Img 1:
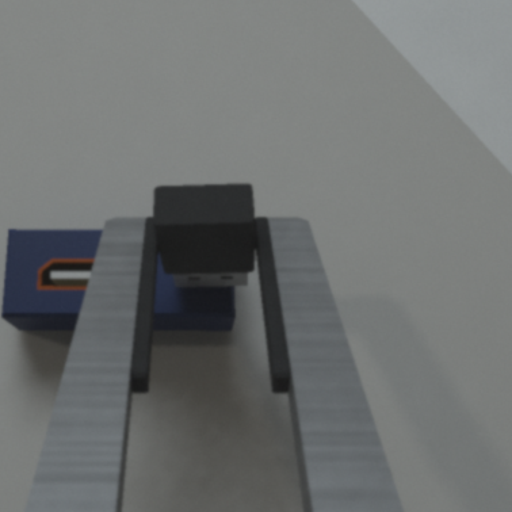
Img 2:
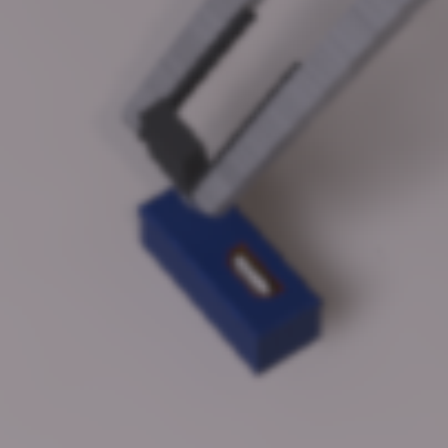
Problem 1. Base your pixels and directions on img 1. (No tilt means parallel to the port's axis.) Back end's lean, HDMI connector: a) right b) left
b

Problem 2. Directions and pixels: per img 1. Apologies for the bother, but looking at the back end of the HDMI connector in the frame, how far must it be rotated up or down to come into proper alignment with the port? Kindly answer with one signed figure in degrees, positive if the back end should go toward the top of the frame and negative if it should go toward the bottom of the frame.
-10°

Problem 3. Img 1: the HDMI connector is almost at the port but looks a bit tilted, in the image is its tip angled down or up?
its tip is angled down.

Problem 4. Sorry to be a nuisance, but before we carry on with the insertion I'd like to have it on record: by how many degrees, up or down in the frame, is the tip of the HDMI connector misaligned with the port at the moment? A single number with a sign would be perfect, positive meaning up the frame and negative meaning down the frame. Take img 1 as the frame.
-10°

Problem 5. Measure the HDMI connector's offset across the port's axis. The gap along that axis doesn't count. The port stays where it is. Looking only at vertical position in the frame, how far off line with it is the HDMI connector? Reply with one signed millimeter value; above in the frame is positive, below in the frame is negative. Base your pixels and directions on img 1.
-1 mm

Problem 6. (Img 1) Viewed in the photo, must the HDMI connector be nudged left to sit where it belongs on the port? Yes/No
Yes
